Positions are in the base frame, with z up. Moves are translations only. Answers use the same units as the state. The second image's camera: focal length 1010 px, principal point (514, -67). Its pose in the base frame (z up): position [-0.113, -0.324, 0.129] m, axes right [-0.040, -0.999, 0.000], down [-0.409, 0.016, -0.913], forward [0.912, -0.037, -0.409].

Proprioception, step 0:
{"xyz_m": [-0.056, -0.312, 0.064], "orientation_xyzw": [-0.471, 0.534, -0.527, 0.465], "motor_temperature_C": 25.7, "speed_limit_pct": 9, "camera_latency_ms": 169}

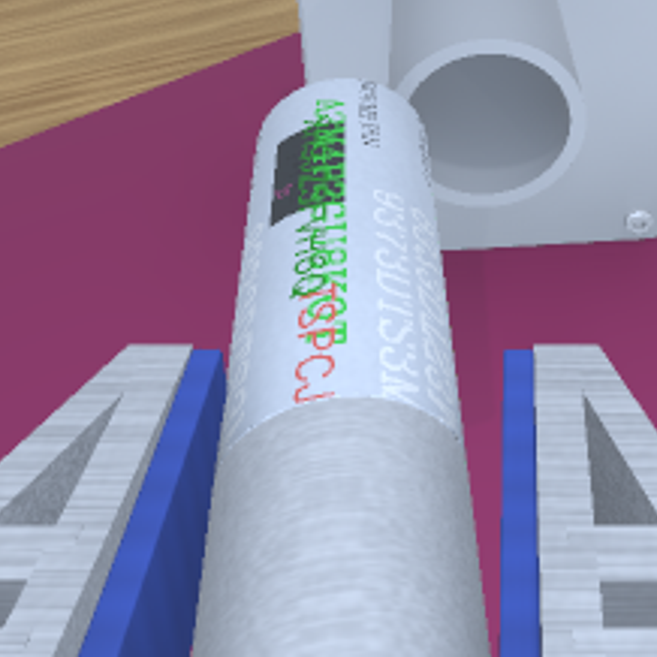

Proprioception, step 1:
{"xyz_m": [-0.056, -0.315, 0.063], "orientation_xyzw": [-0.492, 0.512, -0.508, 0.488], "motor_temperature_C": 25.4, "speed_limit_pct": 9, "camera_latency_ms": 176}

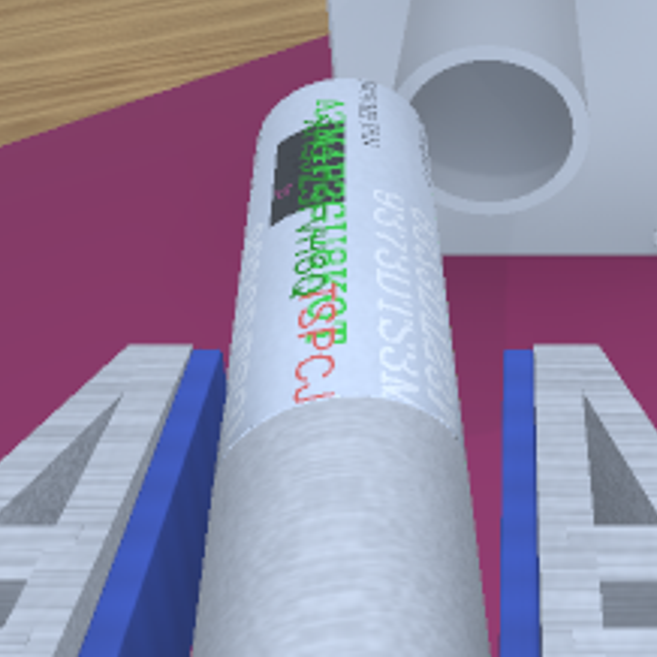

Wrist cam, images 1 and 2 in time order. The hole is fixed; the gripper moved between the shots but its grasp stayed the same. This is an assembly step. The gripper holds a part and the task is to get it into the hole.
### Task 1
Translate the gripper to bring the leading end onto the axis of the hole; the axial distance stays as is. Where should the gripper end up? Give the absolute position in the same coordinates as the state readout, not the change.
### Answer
[-0.057, -0.331, 0.064]
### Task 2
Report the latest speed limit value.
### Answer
9%
